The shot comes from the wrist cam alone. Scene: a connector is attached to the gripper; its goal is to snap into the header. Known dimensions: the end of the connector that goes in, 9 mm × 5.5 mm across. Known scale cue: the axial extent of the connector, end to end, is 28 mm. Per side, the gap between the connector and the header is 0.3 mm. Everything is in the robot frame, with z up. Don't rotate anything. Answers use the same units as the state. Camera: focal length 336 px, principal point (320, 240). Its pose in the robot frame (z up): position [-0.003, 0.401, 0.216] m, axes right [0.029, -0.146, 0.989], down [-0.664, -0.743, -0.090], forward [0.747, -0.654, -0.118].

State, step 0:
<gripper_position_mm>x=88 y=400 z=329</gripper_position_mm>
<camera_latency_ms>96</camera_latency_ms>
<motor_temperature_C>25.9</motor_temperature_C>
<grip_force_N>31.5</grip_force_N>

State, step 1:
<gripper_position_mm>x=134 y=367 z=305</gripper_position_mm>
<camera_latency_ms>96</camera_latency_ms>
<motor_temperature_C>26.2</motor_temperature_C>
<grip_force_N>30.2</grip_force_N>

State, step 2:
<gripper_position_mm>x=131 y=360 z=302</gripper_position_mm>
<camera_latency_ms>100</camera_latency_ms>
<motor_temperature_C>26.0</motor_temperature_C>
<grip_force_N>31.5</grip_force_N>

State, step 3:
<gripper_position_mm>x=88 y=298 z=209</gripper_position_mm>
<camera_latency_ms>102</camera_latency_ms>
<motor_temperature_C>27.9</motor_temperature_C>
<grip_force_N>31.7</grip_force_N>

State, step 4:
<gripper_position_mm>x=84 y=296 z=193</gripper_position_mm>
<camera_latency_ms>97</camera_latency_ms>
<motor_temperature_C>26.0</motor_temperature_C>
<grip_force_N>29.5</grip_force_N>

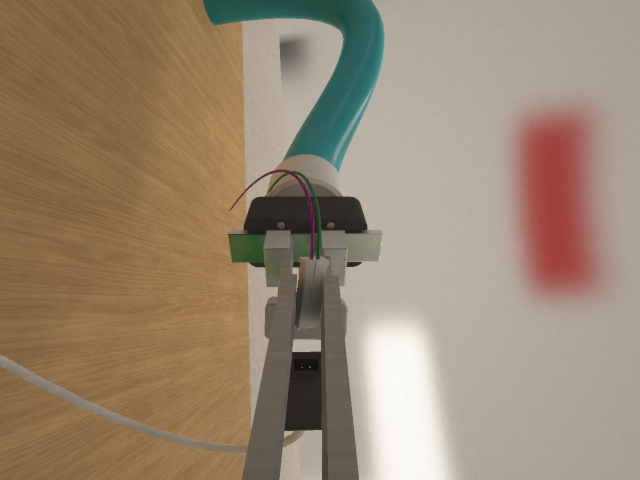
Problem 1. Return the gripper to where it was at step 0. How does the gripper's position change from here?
x=4 y=104 z=136
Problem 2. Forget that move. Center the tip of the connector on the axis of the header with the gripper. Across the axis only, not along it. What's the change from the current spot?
x=-8 y=2 z=1
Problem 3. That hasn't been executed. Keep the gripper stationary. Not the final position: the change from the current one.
x=0 y=0 z=0
